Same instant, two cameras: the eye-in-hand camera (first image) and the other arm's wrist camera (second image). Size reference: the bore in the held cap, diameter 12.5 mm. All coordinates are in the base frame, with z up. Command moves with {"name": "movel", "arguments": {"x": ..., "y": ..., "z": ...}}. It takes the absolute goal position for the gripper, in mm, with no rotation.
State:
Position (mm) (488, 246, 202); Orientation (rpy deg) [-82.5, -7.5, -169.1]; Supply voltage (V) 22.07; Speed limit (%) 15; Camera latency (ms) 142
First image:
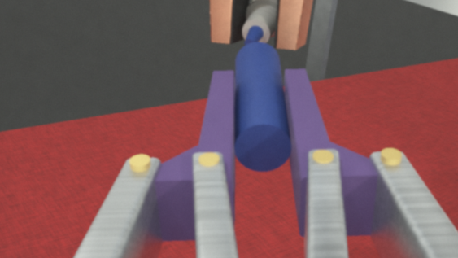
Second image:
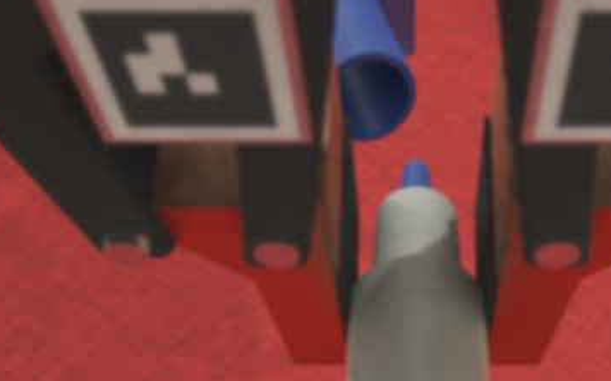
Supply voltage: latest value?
22.07 V

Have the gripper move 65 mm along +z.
{"name": "movel", "arguments": {"x": 488, "y": 246, "z": 267}}
